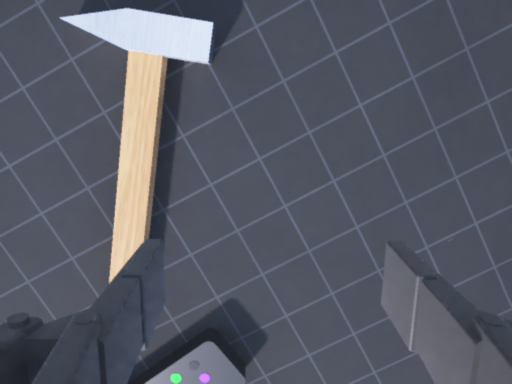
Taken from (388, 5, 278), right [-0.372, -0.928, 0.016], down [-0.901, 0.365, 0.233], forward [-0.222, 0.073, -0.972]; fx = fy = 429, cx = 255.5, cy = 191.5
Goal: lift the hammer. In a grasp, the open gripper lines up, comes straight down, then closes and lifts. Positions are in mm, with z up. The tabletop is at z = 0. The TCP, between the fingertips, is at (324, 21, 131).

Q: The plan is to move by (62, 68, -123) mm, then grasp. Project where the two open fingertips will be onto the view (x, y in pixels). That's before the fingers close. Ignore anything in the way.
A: (61, 143) and (191, 144)

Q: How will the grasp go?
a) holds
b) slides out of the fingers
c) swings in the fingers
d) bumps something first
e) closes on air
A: a
